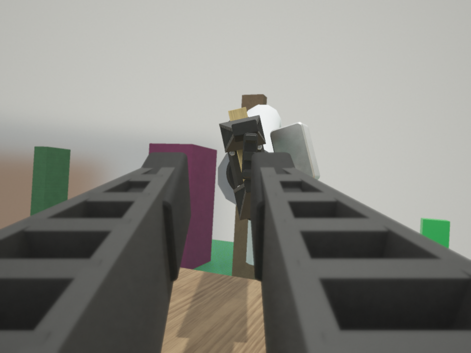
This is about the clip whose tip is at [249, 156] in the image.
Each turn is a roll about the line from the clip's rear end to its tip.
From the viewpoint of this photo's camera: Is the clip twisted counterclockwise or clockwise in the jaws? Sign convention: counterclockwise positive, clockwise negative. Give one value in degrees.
-16
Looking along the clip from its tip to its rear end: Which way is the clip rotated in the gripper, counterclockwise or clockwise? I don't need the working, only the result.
clockwise
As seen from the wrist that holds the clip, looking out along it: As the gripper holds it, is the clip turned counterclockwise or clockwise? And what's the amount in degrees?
counterclockwise, 16 degrees
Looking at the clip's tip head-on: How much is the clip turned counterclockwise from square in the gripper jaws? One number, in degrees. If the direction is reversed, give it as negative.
-16
